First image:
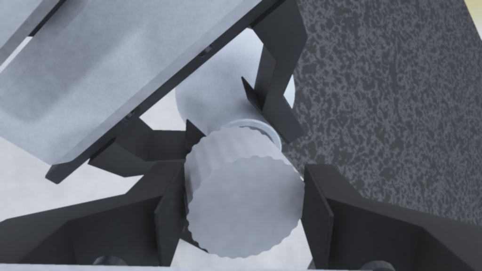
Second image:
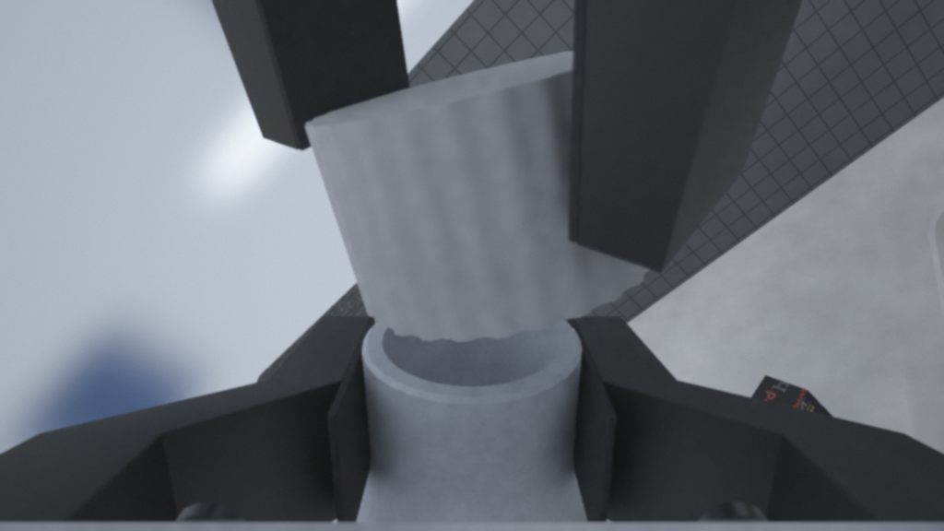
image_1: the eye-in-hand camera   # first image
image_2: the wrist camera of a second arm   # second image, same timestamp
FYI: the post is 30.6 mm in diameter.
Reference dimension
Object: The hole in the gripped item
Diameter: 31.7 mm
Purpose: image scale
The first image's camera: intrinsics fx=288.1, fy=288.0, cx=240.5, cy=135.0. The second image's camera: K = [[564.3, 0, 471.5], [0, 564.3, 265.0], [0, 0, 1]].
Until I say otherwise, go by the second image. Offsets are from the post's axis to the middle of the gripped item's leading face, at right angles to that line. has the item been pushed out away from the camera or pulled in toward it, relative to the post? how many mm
pulled in toward the camera, 3.1 mm
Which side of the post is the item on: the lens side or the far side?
the lens side
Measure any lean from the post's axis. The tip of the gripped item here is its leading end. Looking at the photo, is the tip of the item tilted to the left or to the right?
To the right.
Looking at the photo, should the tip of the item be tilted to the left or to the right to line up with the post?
To the left.
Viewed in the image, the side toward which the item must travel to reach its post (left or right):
Left
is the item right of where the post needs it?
yes
